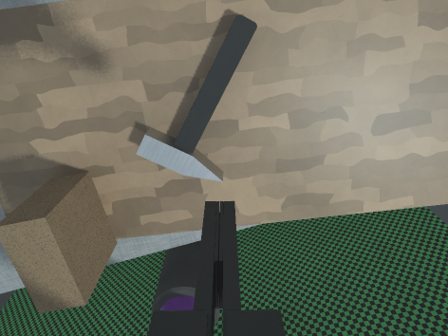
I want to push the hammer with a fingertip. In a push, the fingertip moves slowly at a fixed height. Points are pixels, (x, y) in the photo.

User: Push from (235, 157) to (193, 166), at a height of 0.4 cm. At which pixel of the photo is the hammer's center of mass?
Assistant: (179, 149)

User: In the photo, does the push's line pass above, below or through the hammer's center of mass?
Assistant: Below it

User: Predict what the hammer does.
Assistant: It slides, and turns clockwise by about 30° (seen from above).
